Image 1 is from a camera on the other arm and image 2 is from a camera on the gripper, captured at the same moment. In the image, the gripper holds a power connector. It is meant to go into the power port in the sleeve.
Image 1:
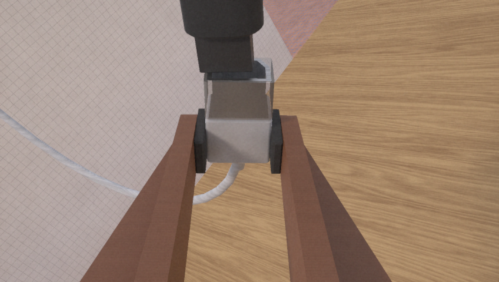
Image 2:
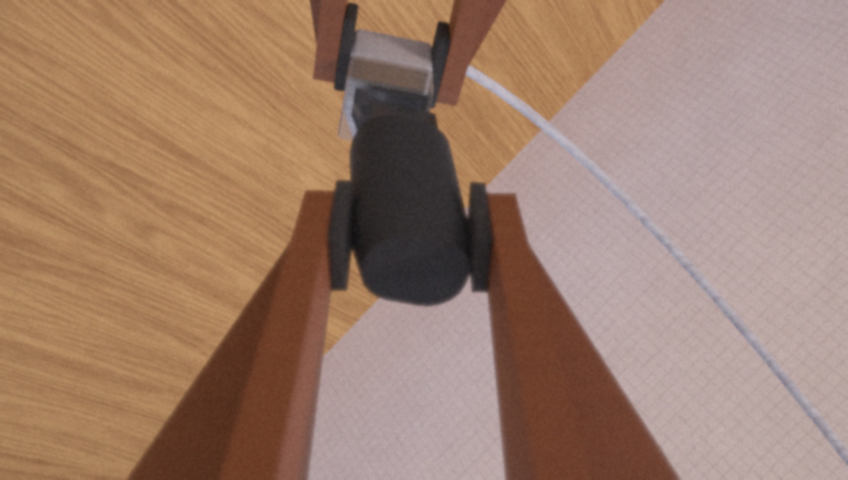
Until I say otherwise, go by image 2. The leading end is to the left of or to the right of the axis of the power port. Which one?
right
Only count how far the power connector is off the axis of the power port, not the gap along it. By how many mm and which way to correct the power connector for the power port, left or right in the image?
2.3 mm left
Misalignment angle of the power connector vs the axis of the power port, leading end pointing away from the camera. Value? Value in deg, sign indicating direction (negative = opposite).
-1
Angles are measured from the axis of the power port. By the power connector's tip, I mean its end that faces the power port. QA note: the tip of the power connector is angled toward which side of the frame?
Left
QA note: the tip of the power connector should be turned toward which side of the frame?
Right
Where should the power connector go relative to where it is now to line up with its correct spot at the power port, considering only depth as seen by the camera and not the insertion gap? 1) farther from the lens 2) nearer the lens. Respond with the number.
2
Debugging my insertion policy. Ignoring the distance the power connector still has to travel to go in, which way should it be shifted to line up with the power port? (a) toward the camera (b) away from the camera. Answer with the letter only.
a
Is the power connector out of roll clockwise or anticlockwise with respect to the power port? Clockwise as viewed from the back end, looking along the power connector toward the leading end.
clockwise
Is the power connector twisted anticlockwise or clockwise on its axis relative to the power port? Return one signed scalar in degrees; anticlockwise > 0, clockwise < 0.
-6
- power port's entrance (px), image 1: (239, 69)
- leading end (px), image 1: (228, 63)
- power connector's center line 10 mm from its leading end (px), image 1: (224, 23)
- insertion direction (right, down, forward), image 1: [-0.02, 0.80, 0.60]
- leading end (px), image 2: (396, 126)
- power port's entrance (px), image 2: (384, 116)
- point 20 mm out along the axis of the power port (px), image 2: (380, 173)
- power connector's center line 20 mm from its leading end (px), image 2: (404, 186)
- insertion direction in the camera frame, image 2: [-0.01, -0.61, 0.80]
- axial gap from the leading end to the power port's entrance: 0.7 mm
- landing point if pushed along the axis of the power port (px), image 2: (396, 124)
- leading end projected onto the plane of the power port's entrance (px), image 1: (228, 66)
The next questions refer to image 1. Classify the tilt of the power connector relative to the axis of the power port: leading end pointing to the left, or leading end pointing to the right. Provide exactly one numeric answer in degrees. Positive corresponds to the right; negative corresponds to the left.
5
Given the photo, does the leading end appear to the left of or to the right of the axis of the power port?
left
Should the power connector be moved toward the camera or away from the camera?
toward the camera
